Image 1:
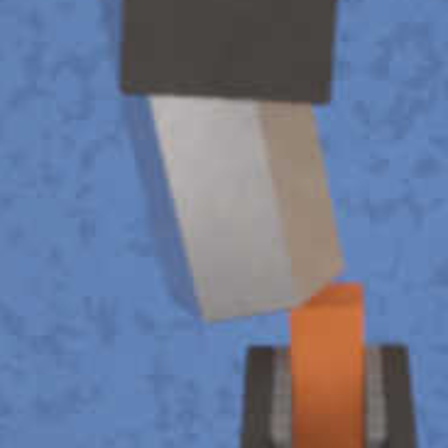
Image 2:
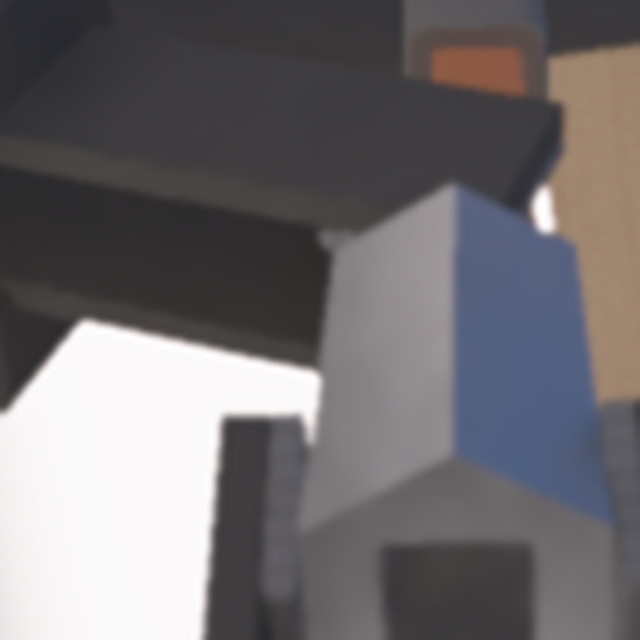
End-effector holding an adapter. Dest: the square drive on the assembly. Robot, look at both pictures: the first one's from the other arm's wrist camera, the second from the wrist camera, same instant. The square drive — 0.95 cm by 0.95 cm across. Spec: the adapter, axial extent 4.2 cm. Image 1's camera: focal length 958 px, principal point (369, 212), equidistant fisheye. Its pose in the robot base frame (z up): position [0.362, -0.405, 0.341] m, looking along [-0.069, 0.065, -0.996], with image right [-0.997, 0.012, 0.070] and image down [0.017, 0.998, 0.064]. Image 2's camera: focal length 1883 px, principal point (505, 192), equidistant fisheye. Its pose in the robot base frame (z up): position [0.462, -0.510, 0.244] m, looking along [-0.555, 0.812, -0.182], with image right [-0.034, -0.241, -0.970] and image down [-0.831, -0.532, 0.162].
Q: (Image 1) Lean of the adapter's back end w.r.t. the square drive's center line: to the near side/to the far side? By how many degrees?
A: 1° to the near side

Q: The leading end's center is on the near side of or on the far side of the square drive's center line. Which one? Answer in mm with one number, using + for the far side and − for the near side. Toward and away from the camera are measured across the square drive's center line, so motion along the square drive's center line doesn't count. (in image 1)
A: -2.8

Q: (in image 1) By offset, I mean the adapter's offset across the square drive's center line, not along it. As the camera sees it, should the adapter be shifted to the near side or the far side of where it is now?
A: the far side

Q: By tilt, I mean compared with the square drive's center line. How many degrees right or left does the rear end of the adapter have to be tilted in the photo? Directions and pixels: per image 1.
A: 10° right.

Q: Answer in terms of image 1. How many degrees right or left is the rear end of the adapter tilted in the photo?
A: 10° left.
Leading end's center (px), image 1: (257, 287)
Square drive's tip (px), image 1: (326, 294)
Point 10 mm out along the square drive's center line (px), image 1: (325, 220)
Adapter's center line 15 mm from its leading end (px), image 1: (231, 174)
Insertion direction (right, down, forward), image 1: [0.00, 0.97, 0.26]
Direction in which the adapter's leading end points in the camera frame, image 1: [0.18, 0.94, 0.28]
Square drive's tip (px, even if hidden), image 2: (495, 372)
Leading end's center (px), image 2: (457, 308)
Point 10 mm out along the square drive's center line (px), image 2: (500, 448)
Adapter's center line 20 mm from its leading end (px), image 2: (457, 430)
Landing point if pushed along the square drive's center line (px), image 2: (457, 293)
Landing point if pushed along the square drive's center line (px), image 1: (257, 303)

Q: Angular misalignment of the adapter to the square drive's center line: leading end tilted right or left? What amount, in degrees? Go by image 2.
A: 1° right

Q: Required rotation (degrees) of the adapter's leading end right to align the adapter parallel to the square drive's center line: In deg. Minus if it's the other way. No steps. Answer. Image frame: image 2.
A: -1
